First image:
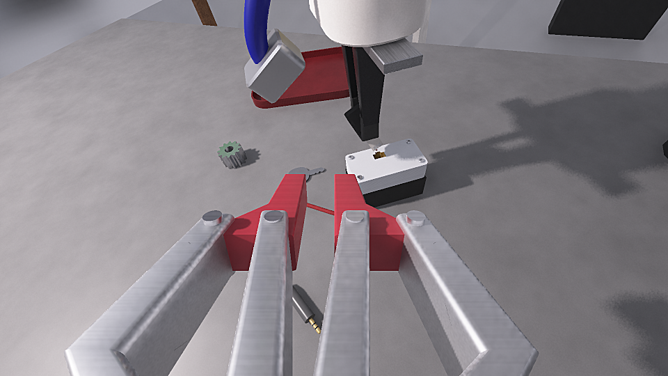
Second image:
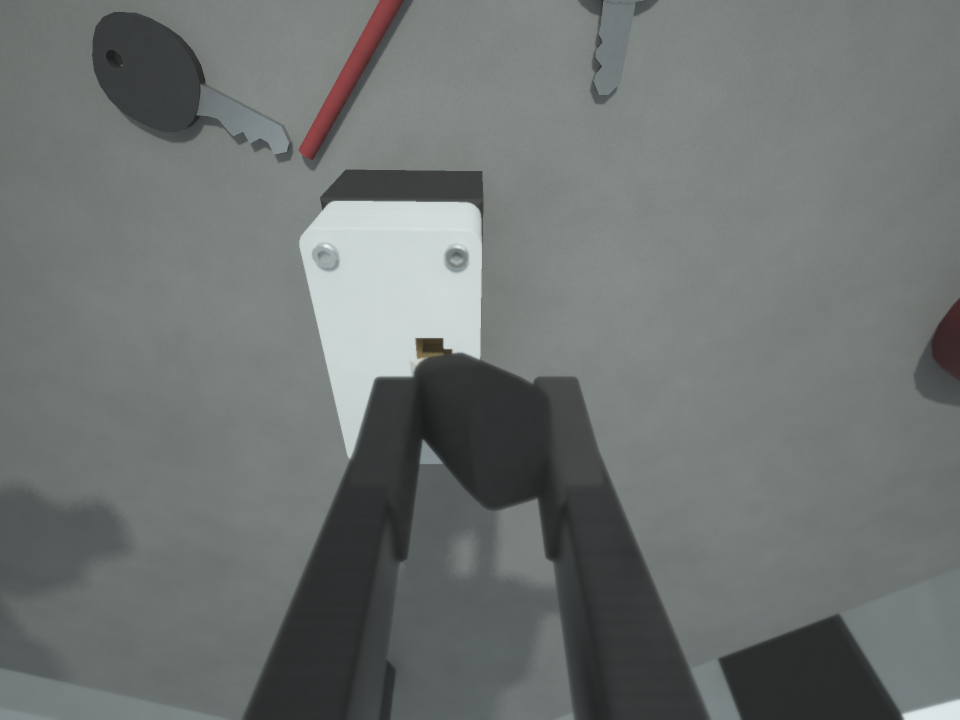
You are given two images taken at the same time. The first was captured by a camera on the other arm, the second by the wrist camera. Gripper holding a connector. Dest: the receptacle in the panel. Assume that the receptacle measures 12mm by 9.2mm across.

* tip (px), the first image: [377, 146]
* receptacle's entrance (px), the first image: [379, 155]
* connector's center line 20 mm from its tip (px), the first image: [366, 130]
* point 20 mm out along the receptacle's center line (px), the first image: [379, 140]
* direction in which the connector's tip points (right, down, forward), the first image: [0.58, 0.68, 0.45]
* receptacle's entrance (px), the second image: [430, 357]
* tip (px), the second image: [426, 382]
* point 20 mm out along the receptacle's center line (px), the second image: [423, 410]
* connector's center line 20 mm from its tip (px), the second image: [455, 404]
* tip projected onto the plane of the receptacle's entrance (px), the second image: [430, 351]
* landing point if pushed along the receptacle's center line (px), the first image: [377, 156]
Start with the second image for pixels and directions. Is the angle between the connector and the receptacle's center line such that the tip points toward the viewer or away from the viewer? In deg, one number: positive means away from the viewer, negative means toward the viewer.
29
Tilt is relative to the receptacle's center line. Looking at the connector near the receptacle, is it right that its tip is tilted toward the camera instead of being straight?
No
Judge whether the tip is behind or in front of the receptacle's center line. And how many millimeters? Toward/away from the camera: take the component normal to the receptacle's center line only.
2.0 mm in front
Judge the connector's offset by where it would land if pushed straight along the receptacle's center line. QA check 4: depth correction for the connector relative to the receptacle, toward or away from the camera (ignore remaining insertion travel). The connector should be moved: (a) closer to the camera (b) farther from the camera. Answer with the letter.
b
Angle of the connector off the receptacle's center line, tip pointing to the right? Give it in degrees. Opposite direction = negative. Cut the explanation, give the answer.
-18
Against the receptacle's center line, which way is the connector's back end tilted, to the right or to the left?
right
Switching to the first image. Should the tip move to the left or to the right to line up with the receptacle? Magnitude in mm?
1.9 mm right
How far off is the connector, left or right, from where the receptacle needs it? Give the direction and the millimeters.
1.9 mm left
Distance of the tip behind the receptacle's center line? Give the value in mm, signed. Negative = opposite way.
-0.6
